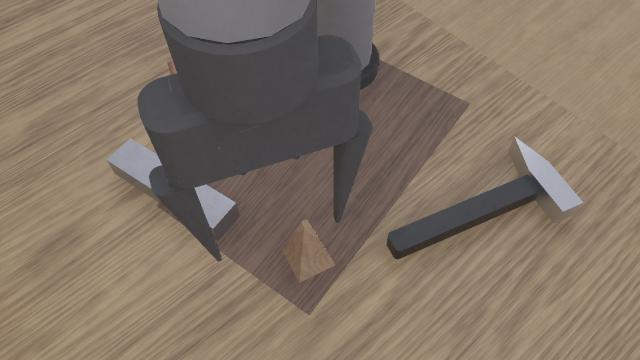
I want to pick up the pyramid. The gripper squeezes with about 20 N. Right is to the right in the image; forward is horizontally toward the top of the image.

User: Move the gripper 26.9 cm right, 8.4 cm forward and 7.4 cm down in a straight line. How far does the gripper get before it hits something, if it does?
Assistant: About 23.9 cm
